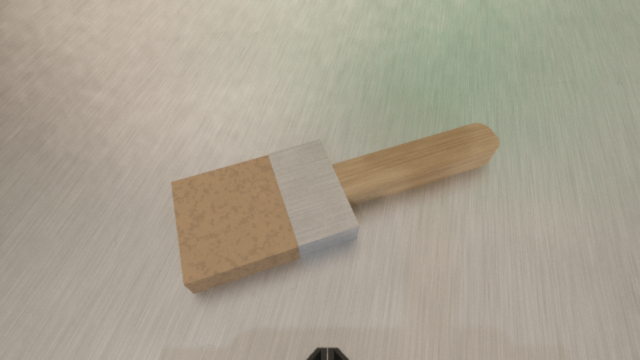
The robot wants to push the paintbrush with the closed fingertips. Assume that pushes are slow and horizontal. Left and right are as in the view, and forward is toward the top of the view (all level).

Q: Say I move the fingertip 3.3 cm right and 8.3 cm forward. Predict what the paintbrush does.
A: It slides, and turns counterclockwise by about 10° (seen from above).

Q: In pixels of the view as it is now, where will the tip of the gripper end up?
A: (395, 160)

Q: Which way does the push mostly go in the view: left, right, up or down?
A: up

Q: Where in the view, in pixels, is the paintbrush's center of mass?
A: (319, 192)

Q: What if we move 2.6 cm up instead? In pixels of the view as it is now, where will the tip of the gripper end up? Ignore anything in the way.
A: (327, 344)

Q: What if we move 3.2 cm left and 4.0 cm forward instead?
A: (246, 247)

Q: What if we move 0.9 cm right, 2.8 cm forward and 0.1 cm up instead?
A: (348, 273)

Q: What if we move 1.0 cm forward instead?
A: (327, 325)
